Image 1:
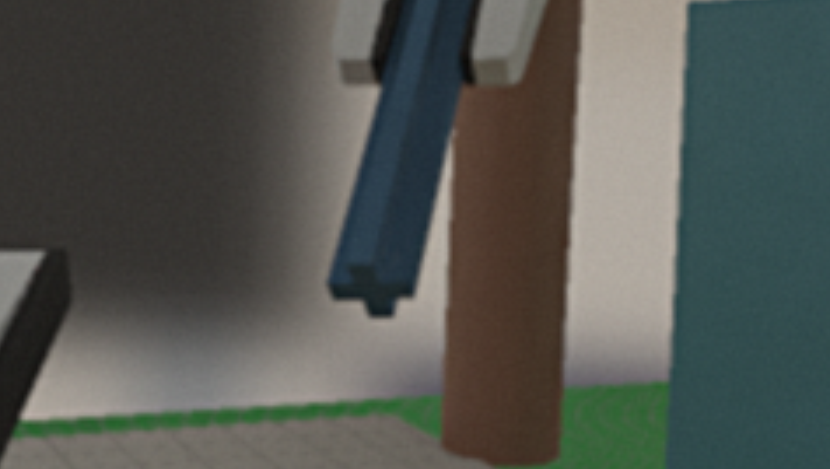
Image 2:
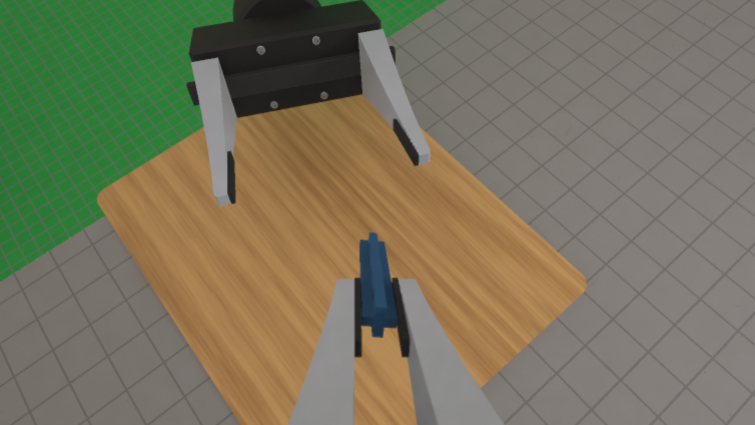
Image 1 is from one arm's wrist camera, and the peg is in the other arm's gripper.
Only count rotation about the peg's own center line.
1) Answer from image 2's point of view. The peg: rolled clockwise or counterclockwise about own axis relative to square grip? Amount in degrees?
clockwise, 5.0 degrees

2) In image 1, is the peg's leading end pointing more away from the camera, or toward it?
toward

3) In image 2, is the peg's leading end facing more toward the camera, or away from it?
away

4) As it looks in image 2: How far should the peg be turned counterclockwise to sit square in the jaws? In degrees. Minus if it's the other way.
5.0
